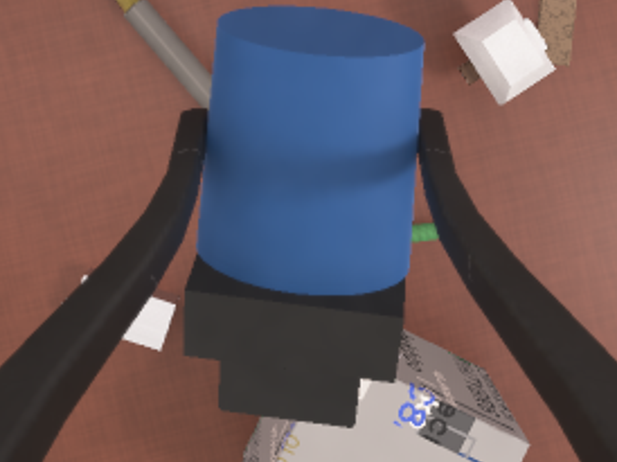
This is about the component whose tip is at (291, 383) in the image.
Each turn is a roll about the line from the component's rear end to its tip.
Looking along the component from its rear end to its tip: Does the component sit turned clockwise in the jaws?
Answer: Yes

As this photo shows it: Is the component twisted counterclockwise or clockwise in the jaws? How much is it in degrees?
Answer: 6° clockwise

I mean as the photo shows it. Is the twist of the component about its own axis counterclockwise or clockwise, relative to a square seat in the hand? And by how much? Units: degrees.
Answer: 6° clockwise

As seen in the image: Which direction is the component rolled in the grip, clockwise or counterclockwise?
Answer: Clockwise
